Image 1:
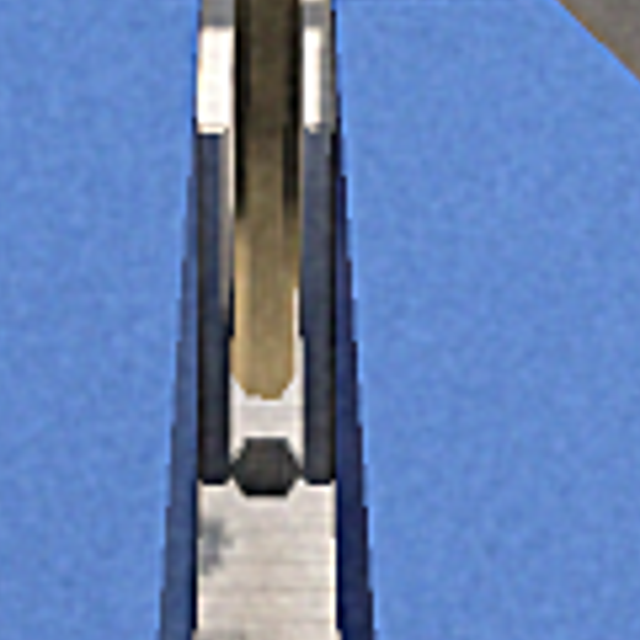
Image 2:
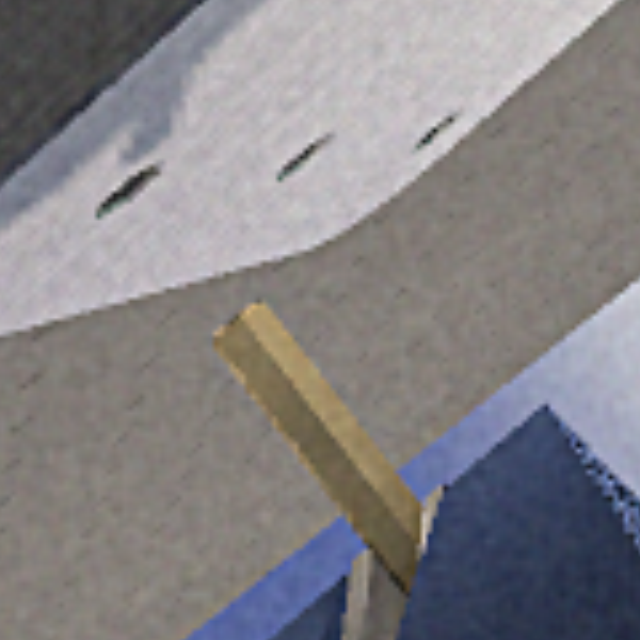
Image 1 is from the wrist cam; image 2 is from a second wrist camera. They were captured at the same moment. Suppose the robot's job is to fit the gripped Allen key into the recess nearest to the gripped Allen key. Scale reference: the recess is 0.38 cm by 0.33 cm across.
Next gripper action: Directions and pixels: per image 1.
It's lined up and straight, so push it straight in.
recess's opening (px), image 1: (265, 467)
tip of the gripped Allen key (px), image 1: (263, 377)
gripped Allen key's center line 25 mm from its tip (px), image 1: (267, 34)
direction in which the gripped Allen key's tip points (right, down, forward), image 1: [-0.01, 0.79, 0.62]
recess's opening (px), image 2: (130, 188)
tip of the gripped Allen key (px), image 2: (235, 320)
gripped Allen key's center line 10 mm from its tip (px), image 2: (376, 502)
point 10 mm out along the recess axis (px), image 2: (268, 366)
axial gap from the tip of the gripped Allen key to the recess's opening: 7.5 mm
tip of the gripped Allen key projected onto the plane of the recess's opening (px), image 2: (132, 187)
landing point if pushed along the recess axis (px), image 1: (264, 466)
